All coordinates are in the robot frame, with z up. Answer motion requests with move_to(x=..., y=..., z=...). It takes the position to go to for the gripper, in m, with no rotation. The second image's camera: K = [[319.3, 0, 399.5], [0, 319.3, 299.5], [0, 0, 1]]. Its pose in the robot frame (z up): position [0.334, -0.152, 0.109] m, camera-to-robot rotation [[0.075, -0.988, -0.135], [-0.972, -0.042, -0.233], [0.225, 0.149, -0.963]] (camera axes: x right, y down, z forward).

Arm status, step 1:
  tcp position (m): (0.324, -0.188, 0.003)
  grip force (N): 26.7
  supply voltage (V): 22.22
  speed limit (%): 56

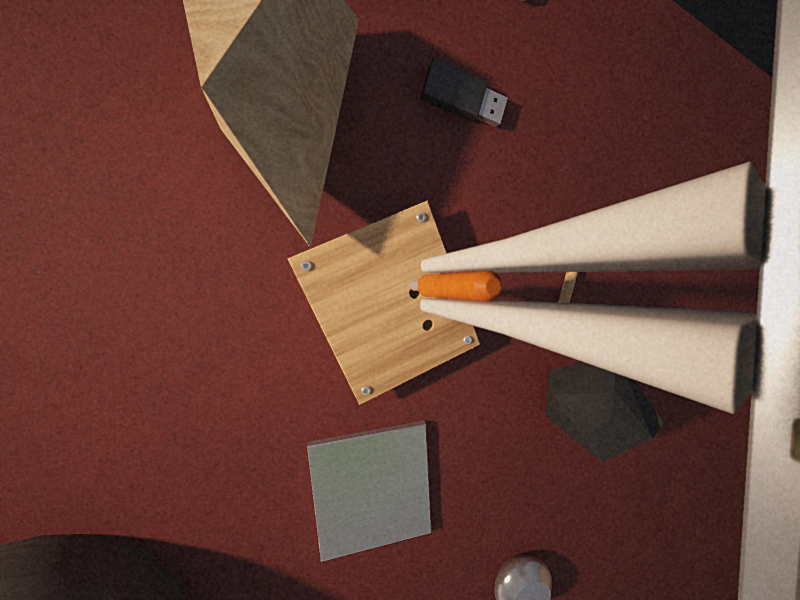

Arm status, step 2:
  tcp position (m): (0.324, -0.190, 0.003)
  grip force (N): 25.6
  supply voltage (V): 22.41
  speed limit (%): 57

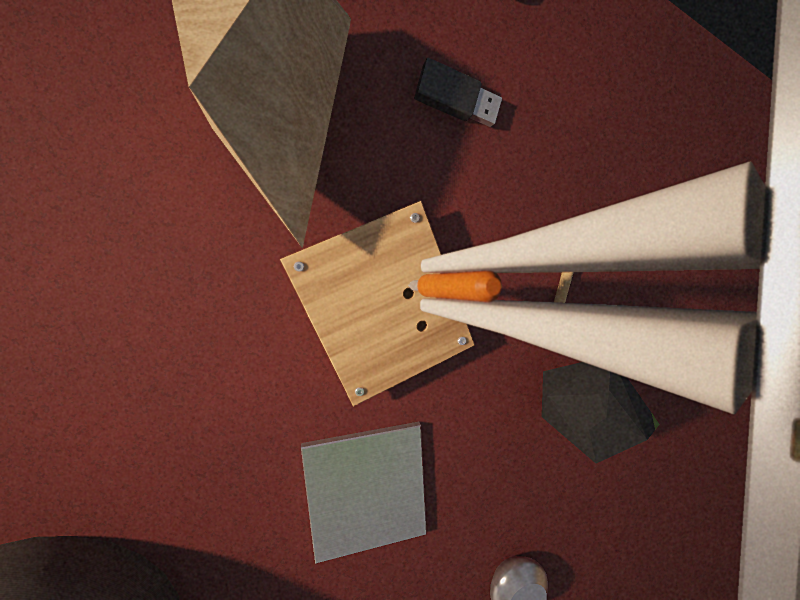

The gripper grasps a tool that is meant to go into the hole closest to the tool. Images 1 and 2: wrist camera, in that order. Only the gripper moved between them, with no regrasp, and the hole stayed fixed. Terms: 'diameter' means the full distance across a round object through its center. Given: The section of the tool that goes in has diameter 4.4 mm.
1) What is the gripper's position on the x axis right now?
0.324
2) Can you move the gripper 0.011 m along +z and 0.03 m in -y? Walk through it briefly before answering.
Now at (0.324, -0.190, 0.003)
Move by (0.000, -0.030, 0.011)
x: 0.324 + 0.000 = 0.324
y: -0.190 - 0.030 = -0.220
z: 0.003 + 0.011 = 0.014
Answer: move_to(x=0.324, y=-0.220, z=0.014)
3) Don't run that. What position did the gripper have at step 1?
(0.324, -0.188, 0.003)
